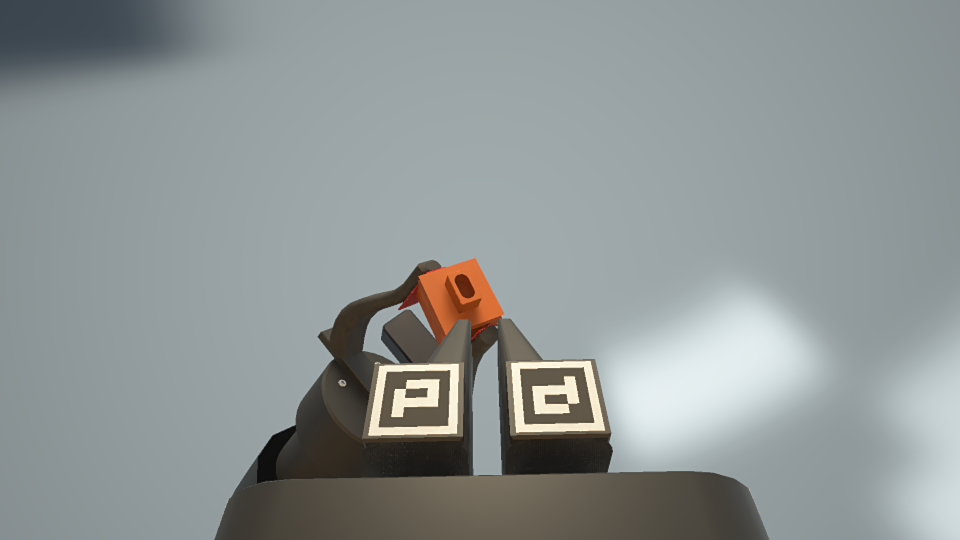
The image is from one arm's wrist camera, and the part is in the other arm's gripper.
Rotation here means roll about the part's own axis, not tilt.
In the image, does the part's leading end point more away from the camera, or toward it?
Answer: toward
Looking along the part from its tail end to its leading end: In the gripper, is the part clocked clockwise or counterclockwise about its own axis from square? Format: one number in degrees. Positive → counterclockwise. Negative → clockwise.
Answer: 16
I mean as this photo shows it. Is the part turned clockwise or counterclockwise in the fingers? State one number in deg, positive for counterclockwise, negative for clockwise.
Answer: -16
